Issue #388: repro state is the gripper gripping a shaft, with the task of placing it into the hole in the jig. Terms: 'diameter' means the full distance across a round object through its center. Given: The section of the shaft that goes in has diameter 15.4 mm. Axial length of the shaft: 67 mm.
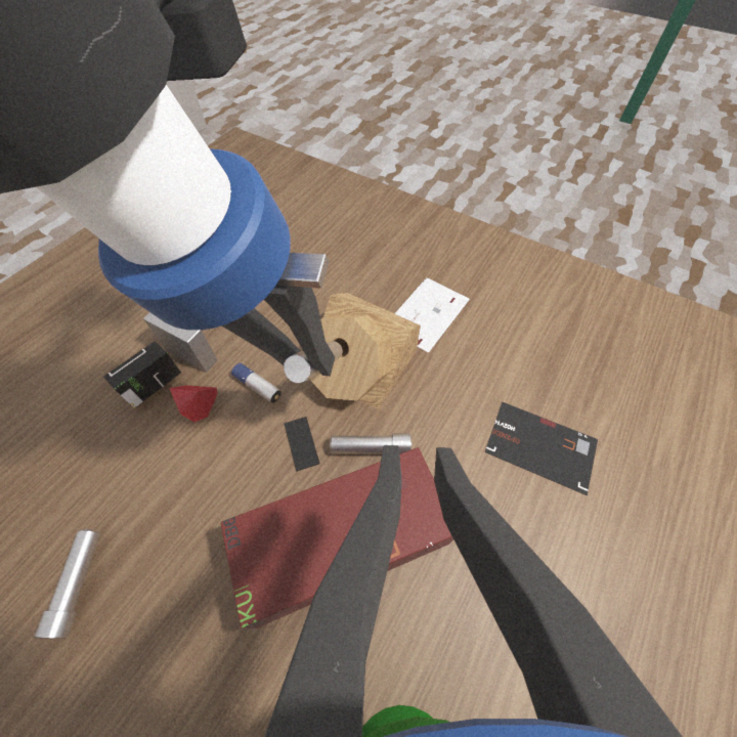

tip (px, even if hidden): (334, 350)
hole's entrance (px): (339, 348)
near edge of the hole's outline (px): (347, 345)
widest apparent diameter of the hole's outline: 20 px
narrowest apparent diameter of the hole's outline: 17 px
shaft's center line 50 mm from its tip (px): (307, 363)
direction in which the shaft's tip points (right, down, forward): [0.29, -0.23, 0.93]
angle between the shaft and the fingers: 34 deg
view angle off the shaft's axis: 24 deg
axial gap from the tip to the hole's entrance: 9.6 mm
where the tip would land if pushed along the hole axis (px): (339, 348)

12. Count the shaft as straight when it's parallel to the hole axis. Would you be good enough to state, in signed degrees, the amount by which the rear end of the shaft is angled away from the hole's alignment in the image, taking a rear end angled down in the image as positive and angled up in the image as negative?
+2°

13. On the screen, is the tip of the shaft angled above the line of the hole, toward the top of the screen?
Yes

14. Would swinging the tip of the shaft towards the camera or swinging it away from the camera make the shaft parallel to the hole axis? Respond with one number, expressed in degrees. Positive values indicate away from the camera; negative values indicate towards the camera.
-5

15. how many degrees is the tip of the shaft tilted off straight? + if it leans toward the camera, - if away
-5°
